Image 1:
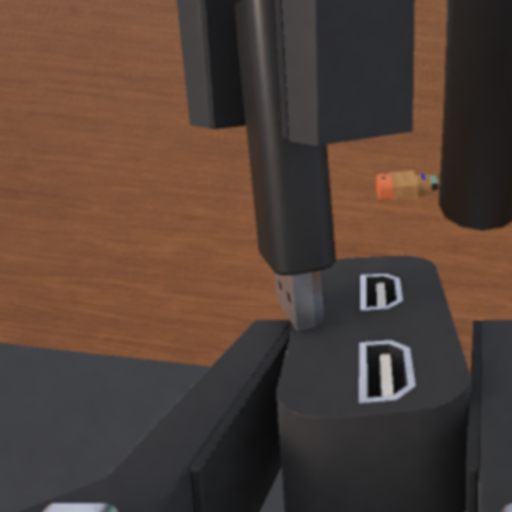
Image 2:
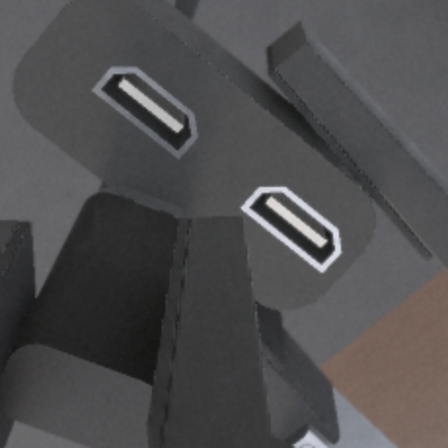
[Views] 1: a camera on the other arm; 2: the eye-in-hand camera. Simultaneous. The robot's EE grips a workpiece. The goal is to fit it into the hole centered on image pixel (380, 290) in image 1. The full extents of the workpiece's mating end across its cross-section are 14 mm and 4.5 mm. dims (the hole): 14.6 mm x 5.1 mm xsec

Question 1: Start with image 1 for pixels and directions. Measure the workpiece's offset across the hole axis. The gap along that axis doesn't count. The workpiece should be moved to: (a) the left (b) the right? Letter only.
b
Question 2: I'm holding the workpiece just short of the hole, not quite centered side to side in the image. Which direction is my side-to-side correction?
Rightward.
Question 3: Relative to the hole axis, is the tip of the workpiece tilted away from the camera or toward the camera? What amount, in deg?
Toward, 1 deg
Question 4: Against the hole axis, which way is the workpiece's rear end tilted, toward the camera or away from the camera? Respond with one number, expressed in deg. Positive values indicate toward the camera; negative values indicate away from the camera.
-1
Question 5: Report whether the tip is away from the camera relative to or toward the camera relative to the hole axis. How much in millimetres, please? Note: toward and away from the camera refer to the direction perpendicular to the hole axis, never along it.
Toward, 8.6 mm
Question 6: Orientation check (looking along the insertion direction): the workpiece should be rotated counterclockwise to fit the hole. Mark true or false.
False
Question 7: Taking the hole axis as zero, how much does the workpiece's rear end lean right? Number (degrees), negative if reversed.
-2
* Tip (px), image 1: (301, 314)
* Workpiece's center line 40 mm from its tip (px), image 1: (278, 54)
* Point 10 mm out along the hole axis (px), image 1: (379, 234)
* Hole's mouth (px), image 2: (150, 107)
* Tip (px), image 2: (145, 208)
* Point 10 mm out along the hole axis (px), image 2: (143, 128)
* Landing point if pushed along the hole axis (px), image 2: (145, 206)
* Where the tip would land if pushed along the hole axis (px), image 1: (301, 316)
